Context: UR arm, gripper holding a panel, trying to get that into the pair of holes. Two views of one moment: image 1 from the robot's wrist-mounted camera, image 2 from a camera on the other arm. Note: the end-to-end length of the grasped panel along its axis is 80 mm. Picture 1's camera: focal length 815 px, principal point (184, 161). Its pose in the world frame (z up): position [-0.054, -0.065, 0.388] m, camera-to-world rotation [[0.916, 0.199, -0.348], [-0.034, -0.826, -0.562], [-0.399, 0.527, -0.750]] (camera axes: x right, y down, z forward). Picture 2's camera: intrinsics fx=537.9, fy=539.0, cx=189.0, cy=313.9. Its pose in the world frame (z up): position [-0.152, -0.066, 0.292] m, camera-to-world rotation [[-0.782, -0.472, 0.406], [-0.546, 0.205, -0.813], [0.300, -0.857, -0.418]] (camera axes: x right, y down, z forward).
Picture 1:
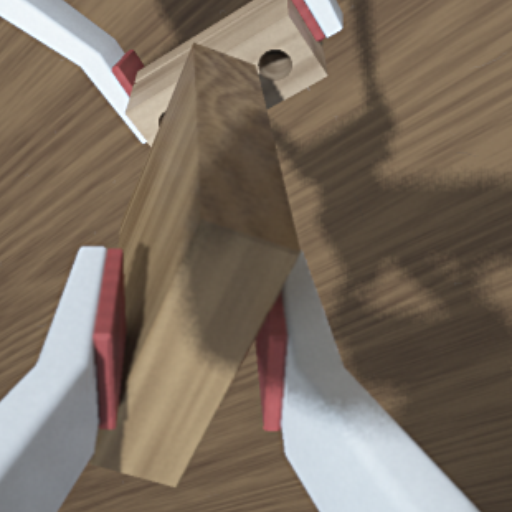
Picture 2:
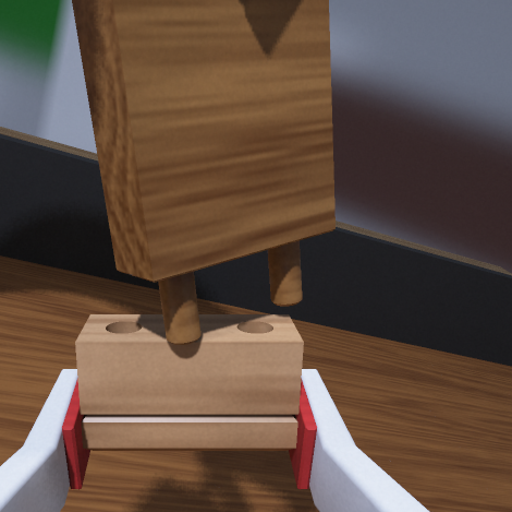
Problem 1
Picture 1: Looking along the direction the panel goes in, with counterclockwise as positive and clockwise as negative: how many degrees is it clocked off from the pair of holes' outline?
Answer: 34°
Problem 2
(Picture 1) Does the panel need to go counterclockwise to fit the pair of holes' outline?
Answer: No
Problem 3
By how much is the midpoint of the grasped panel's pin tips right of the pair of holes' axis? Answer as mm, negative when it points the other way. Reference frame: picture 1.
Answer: -7.4
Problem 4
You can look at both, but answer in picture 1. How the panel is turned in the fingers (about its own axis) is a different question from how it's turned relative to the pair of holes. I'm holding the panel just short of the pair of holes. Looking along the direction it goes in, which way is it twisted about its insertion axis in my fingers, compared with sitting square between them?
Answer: Clockwise
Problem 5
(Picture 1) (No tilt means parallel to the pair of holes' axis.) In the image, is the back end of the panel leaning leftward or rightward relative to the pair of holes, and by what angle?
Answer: Rightward, 5°
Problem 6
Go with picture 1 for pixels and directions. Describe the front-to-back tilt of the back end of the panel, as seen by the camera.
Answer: Leaning toward the camera
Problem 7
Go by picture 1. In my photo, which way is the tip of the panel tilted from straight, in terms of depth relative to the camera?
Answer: Away from the camera
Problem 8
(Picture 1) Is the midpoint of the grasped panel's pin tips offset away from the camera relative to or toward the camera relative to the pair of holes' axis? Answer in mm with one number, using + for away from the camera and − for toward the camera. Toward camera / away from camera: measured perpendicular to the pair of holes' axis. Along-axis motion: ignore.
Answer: 6.1
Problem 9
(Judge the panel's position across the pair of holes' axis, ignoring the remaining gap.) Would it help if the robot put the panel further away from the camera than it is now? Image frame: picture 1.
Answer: No
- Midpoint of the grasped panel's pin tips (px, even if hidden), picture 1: (185, 118)
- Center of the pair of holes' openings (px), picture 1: (223, 95)
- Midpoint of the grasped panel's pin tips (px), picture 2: (238, 319)
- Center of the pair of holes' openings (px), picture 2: (189, 327)
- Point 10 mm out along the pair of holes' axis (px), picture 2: (189, 277)
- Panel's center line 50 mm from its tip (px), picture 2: (212, 35)
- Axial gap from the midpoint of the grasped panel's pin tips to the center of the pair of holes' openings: 1.7 mm
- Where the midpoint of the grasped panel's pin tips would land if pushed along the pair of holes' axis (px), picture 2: (238, 327)
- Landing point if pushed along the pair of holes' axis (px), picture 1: (185, 114)
